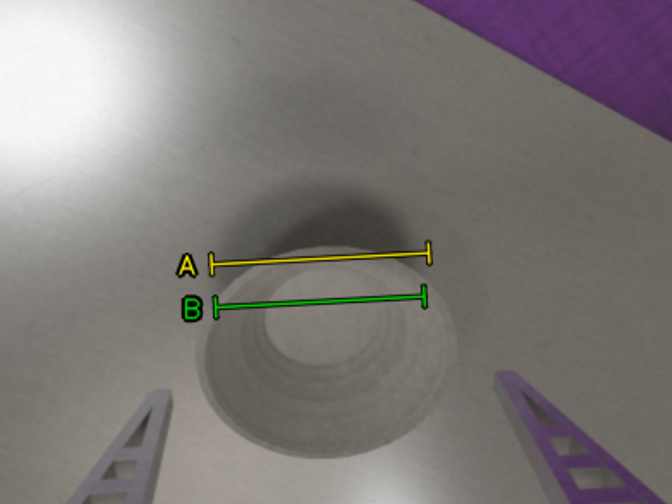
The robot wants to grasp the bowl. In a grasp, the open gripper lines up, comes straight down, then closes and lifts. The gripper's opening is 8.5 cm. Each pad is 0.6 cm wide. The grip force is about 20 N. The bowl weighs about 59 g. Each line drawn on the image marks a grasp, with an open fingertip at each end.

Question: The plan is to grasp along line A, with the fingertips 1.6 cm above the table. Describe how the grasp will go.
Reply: It slips out as the fingers close.
